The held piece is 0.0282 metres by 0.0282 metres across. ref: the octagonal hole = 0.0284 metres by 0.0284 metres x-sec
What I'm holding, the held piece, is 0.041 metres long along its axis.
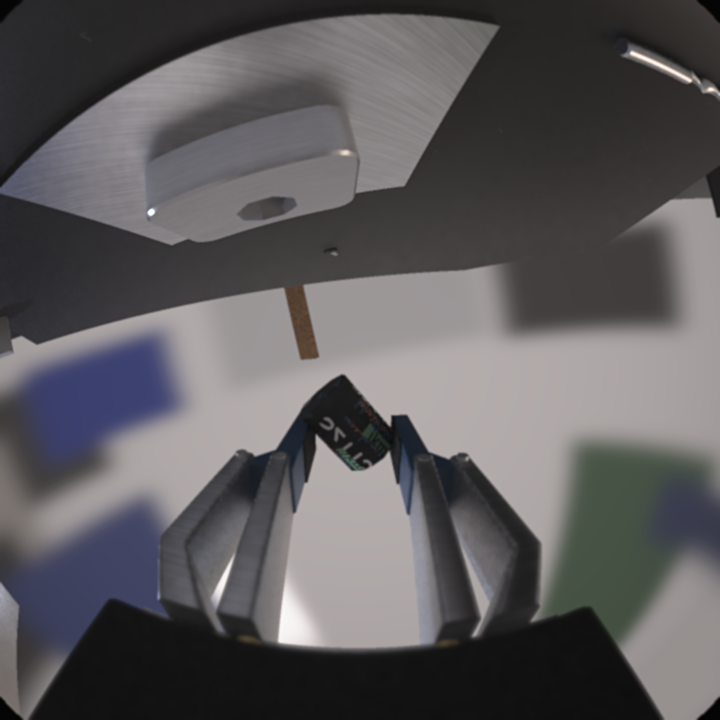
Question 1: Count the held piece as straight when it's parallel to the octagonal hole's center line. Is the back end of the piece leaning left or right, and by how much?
Right, 27°
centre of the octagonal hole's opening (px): (267, 209)
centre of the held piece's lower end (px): (320, 393)
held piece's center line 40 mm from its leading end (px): (372, 450)
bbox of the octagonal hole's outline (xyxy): [237, 196, 297, 220]
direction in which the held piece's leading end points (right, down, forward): [-0.64, -0.76, -0.15]
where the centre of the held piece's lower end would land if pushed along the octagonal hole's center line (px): (279, 205)
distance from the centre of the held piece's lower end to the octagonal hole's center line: 6.1 mm
